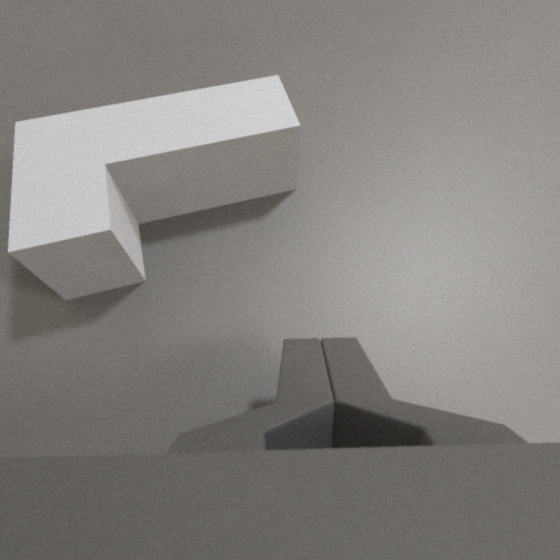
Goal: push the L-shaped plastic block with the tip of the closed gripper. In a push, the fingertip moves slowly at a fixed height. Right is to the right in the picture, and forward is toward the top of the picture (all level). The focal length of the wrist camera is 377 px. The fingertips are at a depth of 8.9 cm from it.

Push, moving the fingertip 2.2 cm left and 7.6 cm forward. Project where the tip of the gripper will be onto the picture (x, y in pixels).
(240, 138)

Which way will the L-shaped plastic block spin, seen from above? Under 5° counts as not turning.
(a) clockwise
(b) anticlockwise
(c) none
b
